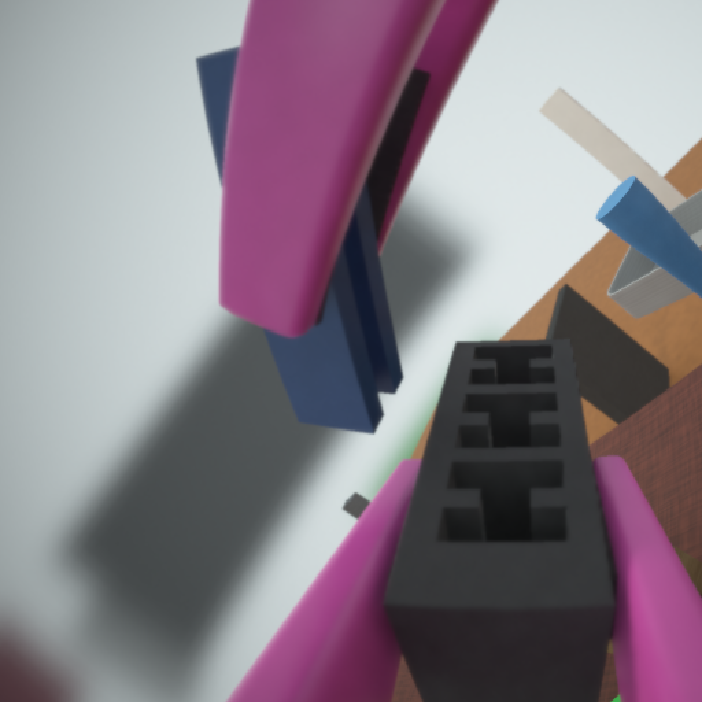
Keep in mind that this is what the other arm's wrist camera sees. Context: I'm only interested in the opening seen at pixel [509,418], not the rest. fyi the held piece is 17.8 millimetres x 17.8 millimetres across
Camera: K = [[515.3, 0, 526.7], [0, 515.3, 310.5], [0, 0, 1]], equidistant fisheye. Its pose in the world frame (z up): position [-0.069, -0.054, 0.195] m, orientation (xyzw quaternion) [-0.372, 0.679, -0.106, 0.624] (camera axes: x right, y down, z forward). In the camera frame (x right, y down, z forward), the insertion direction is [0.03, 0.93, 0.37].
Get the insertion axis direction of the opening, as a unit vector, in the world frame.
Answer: [0.00, 0.75, -0.66]
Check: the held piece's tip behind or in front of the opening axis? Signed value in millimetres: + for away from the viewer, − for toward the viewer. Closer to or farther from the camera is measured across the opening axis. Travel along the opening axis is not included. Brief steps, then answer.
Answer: Tip at [352, 399], opening at [509, 418]
Gap along the axis ≈ 2.4 mm
Pushed straight in, it lands at [354, 409]
Its miss has a component of 29.8 px away from the viewer
Scale that way ≈ 2.59 px/mm
Offset = 29.8 / 2.59 = 11.5 mm
So: 11.5
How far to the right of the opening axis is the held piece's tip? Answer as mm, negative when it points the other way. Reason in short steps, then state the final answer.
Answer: Tip at [352, 399], opening at [509, 418]
Gap along the axis ≈ 2.4 mm
Pushed straight in, it lands at [354, 409]
Its miss has a component of 153.1 px to the left
Scale that way ≈ 4.82 px/mm
Offset = 153.1 / 4.82 = 31.8 mm
So: -31.8
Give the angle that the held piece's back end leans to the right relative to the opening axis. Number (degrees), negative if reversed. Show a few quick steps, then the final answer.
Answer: Tip at [352, 399]
20 mm back along its center line: [329, 321]
If it were straight, that would be at [335, 312]
The difference has a component of 4.8 px to the left
At about 4.96 px/mm, that's 4.8 / 4.96 = 1.0 mm
Its back end leans asin(1.0 / 20) = 3° that way, so its tip points to the right
So: -3
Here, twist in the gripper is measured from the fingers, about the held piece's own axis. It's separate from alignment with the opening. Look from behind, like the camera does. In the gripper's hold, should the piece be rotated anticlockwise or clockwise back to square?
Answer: It should be rotated anticlockwise by 8 degrees.
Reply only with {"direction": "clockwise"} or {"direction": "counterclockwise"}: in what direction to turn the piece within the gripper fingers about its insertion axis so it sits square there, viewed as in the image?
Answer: {"direction": "counterclockwise"}
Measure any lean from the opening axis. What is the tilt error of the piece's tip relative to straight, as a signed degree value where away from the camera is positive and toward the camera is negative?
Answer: +10°
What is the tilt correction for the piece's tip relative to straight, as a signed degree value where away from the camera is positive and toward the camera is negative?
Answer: -10°
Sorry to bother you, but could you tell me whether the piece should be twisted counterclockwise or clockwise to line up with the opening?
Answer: Counterclockwise
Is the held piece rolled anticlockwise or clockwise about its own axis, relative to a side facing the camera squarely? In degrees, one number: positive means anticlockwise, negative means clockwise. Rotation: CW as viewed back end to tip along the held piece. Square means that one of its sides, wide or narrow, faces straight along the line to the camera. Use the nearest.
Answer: -36
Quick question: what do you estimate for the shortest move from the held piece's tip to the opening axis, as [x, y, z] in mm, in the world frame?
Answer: [-1.6, -22.3, -25.4]
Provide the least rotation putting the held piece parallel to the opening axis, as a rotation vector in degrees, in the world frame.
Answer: [0, 7, 8]
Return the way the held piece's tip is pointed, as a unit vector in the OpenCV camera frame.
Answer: [0.03, 0.85, 0.53]
